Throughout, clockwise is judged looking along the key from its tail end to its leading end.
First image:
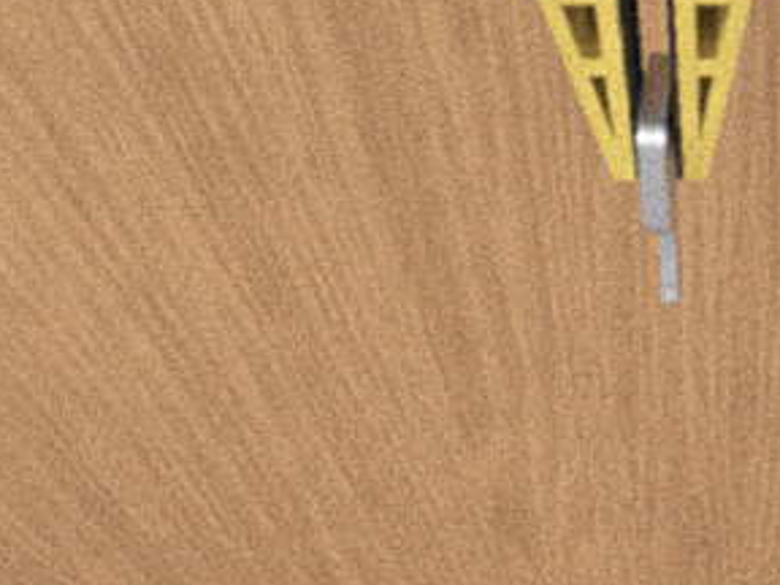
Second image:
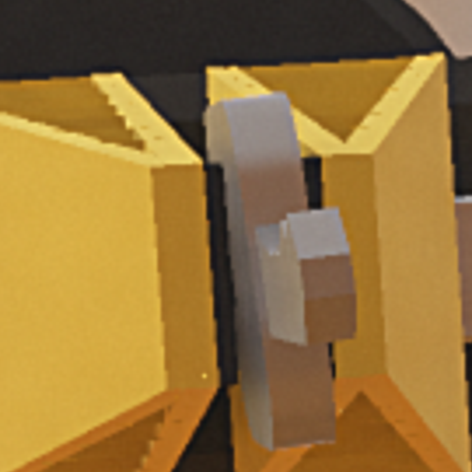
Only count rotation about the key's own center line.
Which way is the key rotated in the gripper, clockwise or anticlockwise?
Clockwise
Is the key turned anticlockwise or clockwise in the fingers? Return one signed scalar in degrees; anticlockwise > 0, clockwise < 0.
-4
